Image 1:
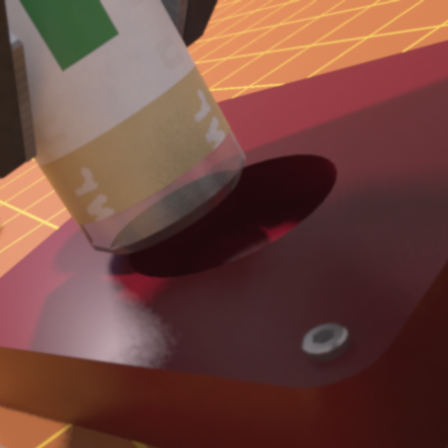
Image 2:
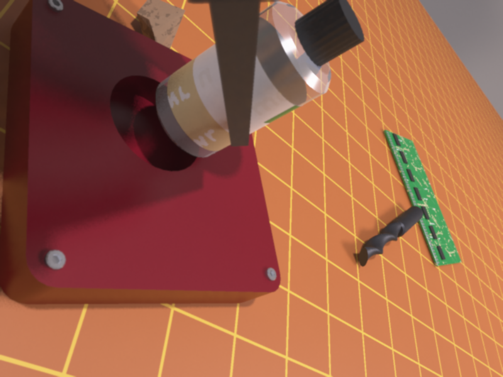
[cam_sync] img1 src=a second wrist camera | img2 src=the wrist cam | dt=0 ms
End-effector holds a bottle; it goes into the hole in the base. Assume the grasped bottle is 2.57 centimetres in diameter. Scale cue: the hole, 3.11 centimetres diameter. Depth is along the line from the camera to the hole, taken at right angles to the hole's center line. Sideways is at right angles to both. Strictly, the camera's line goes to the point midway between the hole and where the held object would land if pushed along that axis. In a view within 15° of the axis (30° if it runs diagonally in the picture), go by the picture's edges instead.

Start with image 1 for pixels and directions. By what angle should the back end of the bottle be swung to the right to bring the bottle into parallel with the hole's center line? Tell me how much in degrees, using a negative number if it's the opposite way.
+4.0
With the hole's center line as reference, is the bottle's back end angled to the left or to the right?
left
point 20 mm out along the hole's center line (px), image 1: [165, 83]
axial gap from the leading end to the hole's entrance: 2.3 mm
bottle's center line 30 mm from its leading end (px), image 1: [61, 26]
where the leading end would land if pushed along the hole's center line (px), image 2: [179, 124]
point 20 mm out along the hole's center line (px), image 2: [203, 86]
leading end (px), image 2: [183, 120]
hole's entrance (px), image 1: [227, 212]
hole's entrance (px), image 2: [158, 122]
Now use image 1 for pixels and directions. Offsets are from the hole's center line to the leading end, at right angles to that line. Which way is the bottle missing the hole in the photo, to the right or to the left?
It's missing it to the left.
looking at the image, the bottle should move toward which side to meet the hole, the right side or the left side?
the right side
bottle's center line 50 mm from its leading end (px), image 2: [328, 31]
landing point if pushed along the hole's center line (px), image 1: [179, 224]
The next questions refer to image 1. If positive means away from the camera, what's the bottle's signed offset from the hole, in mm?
+4.4 mm
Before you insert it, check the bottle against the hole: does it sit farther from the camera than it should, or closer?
Farther
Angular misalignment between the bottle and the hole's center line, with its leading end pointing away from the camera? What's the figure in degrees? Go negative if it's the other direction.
-4.8
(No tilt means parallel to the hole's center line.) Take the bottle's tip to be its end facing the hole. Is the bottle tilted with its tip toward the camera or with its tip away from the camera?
It's tilted 4.8° with its tip toward the camera.
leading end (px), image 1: [172, 211]
